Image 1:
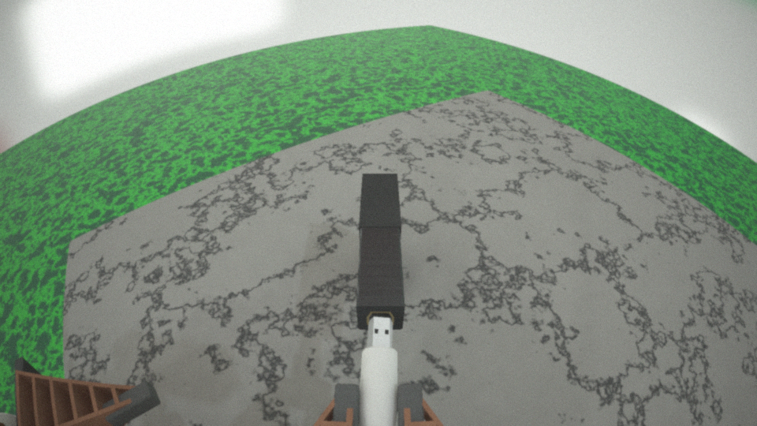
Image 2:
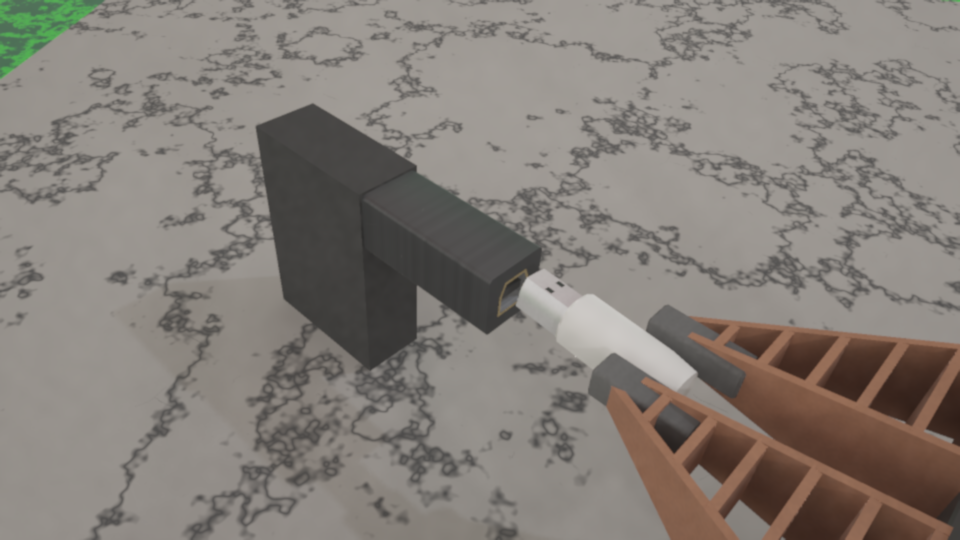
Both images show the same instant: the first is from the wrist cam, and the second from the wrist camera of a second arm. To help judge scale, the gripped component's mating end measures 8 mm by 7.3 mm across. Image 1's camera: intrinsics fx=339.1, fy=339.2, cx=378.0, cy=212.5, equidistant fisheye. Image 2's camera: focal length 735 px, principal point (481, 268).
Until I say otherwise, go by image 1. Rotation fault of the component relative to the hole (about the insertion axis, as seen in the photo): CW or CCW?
CW
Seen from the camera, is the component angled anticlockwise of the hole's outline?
No
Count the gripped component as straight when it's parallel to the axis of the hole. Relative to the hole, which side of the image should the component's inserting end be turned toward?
Left
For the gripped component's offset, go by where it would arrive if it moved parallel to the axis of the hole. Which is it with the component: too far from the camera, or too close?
Too close to the camera, 4.6 mm.
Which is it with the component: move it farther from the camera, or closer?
Move it farther from the camera, 4.6 mm.
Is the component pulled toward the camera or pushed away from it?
pulled
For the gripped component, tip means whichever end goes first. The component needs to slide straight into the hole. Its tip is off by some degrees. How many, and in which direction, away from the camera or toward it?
3 degrees, toward the camera.
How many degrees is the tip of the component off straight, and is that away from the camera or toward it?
3°, toward the camera
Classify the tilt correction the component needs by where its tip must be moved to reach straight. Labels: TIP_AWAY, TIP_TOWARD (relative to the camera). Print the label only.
TIP_AWAY
